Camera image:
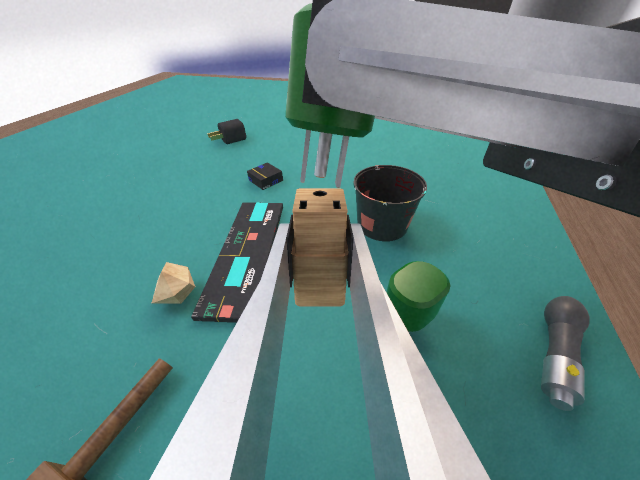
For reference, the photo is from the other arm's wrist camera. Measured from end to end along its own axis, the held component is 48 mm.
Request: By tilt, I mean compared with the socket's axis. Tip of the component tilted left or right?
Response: Left
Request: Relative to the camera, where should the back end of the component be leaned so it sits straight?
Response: Toward the camera
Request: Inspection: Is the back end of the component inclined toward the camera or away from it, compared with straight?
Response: The back end is inclined 7° away from the camera.
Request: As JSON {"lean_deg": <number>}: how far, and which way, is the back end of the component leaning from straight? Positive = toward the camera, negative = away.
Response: {"lean_deg": -7}
